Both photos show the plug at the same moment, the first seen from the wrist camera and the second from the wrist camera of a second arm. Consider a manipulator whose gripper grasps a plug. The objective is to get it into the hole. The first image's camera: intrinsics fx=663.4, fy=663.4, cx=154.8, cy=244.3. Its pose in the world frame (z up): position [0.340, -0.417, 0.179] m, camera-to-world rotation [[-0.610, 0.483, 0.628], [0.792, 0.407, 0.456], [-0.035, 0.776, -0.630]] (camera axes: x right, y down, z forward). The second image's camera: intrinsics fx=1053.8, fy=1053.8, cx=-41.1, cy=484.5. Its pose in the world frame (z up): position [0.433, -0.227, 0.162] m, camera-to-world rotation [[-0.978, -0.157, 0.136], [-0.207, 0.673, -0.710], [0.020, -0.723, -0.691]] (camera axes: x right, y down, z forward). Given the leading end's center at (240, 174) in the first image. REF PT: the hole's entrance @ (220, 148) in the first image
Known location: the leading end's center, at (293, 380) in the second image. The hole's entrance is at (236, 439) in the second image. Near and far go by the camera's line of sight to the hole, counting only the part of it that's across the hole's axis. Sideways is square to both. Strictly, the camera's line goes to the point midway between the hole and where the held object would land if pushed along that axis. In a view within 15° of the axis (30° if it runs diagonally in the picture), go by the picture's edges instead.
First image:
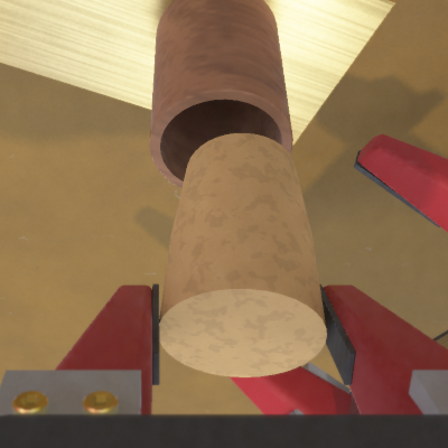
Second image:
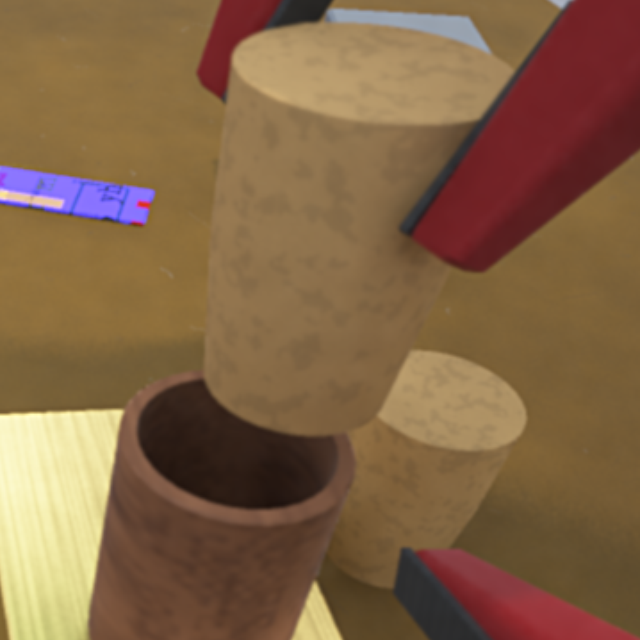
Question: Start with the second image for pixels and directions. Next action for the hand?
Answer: Move the plug 5.0 mm to the left. Then push it straight in.
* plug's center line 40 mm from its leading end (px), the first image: (241, 335)
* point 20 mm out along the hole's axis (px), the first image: (223, 213)
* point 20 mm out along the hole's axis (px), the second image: (268, 320)
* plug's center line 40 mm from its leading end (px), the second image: (372, 72)
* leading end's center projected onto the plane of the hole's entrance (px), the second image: (272, 448)
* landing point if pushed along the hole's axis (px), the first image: (237, 136)
